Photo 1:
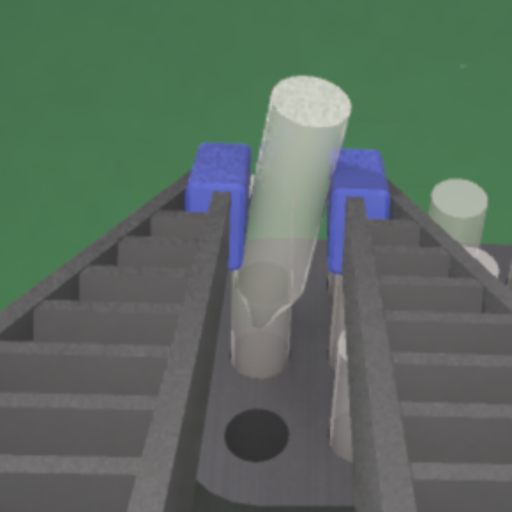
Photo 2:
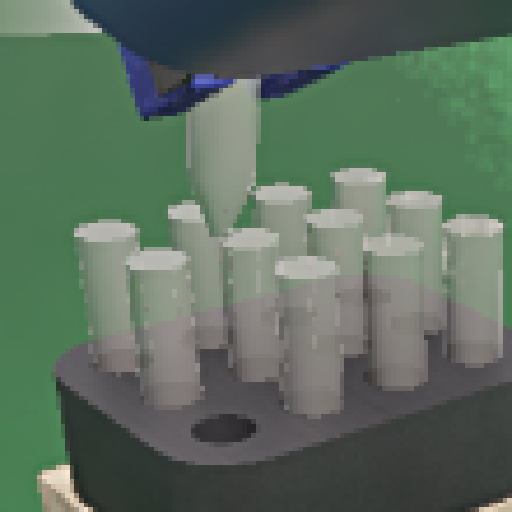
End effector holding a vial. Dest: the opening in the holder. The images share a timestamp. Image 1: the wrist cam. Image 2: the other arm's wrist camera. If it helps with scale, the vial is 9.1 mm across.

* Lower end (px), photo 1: (259, 322)
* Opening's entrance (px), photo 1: (256, 435)
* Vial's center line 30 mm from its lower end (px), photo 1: (299, 154)
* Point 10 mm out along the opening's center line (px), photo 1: (258, 393)
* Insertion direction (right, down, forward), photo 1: [-0.11, 0.76, 0.64]
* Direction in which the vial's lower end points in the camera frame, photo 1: [-0.24, 0.75, 0.62]
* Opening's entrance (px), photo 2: (224, 429)
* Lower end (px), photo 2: (219, 236)
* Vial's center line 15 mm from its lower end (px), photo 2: (222, 120)
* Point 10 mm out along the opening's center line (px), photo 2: (218, 365)
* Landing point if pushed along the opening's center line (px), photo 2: (237, 438)
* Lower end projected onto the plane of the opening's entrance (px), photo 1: (255, 455)
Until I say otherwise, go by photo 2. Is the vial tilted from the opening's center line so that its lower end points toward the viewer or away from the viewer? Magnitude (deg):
Toward, 4°
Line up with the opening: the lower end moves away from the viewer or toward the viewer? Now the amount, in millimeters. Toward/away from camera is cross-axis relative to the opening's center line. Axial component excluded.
Away, 3.3 mm
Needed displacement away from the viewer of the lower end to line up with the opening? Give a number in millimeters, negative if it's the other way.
3.3
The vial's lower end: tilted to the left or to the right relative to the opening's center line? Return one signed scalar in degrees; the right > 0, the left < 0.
-7
